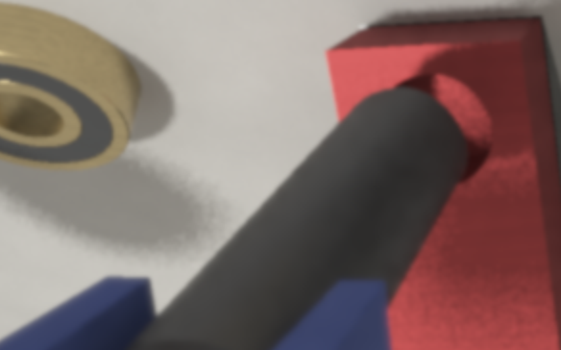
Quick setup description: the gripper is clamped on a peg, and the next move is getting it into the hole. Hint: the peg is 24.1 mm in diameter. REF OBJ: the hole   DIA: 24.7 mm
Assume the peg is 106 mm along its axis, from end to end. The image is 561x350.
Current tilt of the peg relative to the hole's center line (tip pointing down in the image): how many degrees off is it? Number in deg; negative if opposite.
-3

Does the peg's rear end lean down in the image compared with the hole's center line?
Yes

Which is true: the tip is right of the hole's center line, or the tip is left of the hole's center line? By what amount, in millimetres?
Left, 0.1 mm

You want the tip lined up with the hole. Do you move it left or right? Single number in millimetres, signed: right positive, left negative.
0.1

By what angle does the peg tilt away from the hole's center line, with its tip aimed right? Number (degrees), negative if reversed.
-1

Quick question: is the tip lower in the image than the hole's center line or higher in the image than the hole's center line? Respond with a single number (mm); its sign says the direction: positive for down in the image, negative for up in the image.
-2.9

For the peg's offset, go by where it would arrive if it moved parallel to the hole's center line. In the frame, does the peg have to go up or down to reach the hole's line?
It has to go down in the frame.

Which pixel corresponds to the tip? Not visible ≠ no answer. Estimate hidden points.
[406, 145]

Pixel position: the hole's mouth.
[434, 131]

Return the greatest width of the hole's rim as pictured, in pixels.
121 px

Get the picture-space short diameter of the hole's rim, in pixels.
108 px

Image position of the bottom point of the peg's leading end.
[413, 195]

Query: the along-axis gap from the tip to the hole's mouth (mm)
21.0 mm

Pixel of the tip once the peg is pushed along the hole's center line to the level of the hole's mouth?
[432, 118]

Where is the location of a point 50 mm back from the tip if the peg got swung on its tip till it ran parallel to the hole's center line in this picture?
[324, 231]
